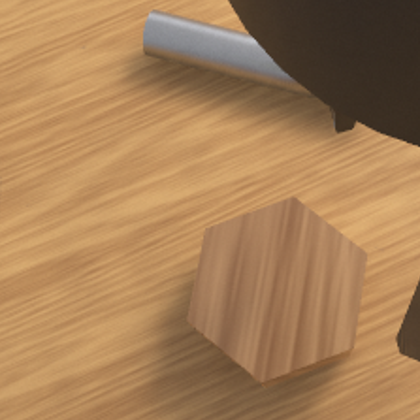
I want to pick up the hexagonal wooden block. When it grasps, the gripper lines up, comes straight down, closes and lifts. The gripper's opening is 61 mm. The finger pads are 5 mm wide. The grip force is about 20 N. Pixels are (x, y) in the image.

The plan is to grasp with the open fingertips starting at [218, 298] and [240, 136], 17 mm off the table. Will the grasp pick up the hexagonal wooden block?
No.
